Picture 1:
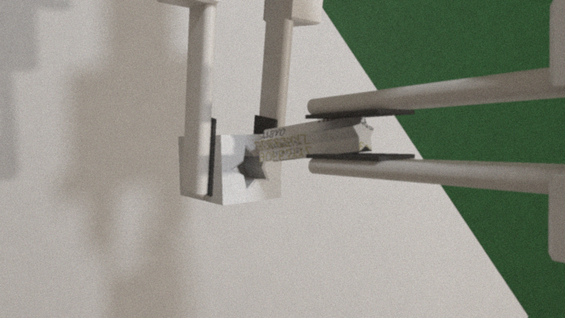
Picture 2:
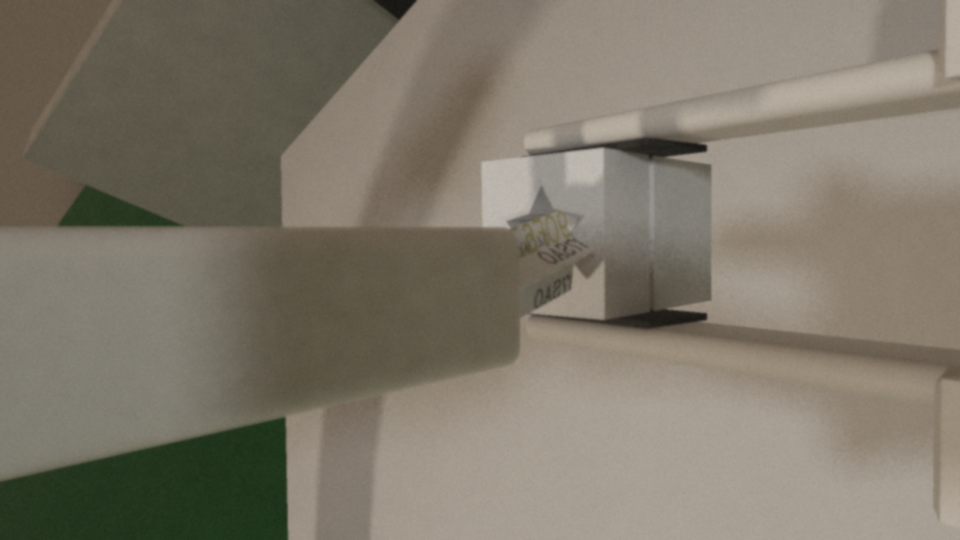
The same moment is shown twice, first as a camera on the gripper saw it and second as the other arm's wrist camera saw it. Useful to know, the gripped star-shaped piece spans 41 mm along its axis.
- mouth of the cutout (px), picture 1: (252, 168)
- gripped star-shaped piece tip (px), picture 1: (265, 147)
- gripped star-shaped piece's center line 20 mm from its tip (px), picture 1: (309, 141)
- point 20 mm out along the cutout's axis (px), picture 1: (285, 170)
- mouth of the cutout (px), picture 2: (538, 235)
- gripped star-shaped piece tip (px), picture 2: (555, 249)
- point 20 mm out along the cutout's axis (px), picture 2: (452, 236)
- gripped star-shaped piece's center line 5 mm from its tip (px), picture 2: (538, 257)
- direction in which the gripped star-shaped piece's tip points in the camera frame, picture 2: [0.59, -0.24, 0.77]
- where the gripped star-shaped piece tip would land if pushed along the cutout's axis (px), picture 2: (577, 249)
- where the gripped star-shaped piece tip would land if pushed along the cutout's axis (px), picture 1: (257, 147)
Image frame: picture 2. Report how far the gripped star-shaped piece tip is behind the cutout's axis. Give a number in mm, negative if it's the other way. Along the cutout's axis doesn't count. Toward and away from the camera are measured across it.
-7.6
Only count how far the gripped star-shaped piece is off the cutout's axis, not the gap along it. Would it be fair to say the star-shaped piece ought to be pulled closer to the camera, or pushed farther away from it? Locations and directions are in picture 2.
pushed
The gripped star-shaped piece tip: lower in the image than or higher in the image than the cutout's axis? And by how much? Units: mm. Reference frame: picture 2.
2.4 mm lower
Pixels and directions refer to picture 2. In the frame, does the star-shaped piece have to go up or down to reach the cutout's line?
It has to go up in the frame.
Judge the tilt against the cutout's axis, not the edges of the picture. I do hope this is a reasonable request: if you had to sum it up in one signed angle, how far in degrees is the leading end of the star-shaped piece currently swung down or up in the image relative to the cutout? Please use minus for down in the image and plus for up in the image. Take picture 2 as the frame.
+12°
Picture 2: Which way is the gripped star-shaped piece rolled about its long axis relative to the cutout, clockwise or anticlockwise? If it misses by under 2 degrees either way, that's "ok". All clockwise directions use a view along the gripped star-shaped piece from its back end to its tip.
clockwise
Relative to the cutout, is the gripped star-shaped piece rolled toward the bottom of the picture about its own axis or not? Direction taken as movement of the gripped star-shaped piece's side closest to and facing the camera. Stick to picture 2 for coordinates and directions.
yes
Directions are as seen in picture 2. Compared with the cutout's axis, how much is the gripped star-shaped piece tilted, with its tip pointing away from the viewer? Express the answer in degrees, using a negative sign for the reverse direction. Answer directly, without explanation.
+6
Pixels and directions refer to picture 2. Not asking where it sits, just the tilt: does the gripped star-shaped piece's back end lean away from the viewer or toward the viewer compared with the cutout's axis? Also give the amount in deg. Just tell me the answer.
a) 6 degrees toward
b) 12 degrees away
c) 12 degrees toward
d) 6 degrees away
a
